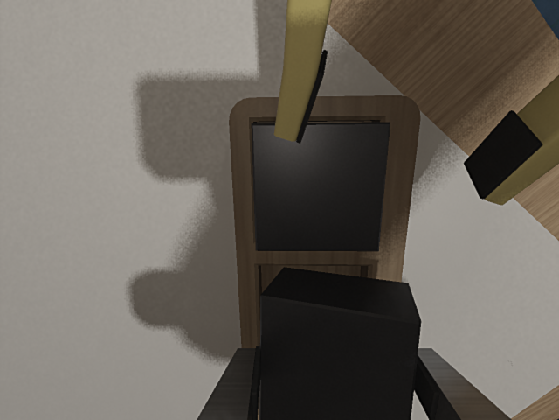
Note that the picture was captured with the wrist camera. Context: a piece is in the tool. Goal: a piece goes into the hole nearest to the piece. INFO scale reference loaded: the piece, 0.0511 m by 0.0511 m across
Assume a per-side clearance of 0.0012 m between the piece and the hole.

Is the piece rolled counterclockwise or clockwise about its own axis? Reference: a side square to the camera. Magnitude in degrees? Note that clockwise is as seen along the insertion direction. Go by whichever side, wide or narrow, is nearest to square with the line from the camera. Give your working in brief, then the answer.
Across its leading end, its midline runs from [284, 319] to [400, 341]
Square to the camera, that would run from [285, 314] to [399, 346]
So it's rolled about 6° counterclockwise
Answer: counterclockwise, 6 deg
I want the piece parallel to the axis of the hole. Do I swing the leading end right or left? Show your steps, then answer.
Leading end at [339, 329]
30 mm back along its center line: [330, 378]
If it were straight, that would be at [354, 390]
The difference has a component of 21.2 px left
At about 3.0 px/mm, that's 21.2 / 3.0 = 7.1 mm
Its tail end leans asin(7.1 / 30) = 14° that way, so its leading end points right
Answer: left
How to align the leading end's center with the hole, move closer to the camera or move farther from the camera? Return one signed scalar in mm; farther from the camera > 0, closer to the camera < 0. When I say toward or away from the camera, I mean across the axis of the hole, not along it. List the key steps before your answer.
Leading end at [339, 329], hole at [311, 315]
Gap along the axis ≈ 18.8 mm
Pushed straight in, it lands at [332, 304]
Its miss has a component of 7.9 px closer to the camera
Scale that way ≈ 1.73 px/mm
Offset = 7.9 / 1.73 = 4.6 mm
Answer: 4.6
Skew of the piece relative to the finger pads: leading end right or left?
right
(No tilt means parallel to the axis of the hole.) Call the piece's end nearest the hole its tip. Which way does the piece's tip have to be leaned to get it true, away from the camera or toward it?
Toward
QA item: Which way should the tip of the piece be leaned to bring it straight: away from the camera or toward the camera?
The tip should be leaned 10° toward the camera.
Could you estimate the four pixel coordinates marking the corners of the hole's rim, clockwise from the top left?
[257, 267], [369, 267], [361, 359], [260, 357]
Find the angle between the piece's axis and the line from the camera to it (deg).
31 deg
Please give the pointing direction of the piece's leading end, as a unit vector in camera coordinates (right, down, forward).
[0.30, -0.15, 0.94]
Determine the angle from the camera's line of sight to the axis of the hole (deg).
36 deg
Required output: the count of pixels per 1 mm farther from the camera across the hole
1.7
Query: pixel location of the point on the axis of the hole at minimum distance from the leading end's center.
[315, 341]
